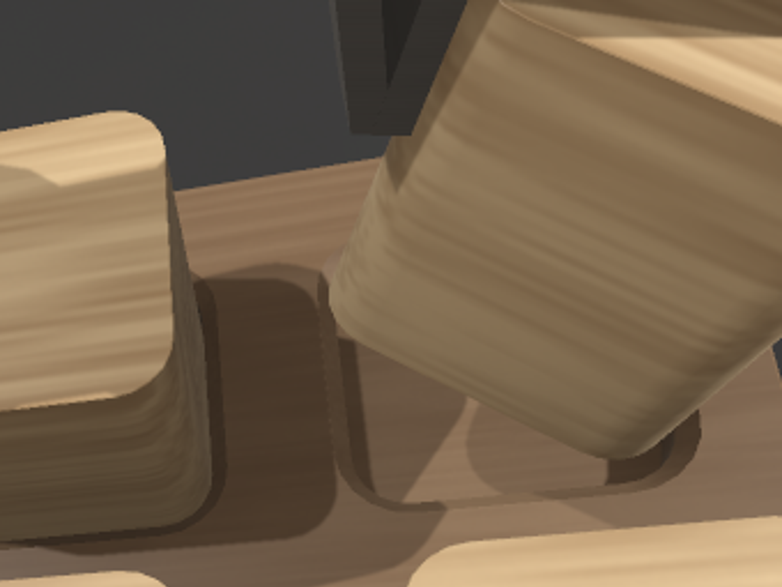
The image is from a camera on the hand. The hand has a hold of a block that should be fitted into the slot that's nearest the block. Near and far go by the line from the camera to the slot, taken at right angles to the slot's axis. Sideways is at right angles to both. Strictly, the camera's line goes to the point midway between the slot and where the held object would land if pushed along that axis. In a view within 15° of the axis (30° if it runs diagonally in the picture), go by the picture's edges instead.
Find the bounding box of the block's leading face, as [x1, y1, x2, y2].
[307, 90, 756, 482]

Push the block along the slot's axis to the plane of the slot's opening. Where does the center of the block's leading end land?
(506, 365)

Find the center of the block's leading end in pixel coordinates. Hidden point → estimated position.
(536, 270)

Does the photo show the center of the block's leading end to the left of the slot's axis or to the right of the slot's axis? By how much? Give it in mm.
right, 1.6 mm

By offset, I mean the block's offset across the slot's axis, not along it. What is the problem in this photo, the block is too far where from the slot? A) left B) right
B

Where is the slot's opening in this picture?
(495, 351)

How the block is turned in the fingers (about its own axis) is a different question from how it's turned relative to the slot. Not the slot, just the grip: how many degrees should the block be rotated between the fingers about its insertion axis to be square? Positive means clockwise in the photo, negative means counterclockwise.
-32°

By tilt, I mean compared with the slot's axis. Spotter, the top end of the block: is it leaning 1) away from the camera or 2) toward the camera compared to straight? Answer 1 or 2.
1

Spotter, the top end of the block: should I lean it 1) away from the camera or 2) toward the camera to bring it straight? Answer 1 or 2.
2

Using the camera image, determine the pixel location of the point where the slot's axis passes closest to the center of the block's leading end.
(523, 254)

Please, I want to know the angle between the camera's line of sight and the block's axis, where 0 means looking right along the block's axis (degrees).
43 degrees

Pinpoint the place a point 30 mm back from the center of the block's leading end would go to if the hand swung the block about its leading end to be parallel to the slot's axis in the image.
(609, 33)

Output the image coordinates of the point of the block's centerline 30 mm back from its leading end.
(714, 18)

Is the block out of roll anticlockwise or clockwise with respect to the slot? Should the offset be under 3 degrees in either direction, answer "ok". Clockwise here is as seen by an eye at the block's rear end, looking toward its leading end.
clockwise

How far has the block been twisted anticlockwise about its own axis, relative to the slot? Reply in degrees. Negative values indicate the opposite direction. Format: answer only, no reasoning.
-32

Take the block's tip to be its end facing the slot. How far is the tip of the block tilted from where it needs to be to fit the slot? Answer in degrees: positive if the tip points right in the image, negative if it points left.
-13°

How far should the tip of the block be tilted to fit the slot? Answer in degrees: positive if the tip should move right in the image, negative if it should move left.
+13°

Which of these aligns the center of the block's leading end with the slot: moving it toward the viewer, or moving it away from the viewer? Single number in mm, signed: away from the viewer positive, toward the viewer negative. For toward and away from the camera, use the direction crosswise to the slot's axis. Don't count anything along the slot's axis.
+1.6

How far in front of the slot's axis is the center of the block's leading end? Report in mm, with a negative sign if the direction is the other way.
+1.6
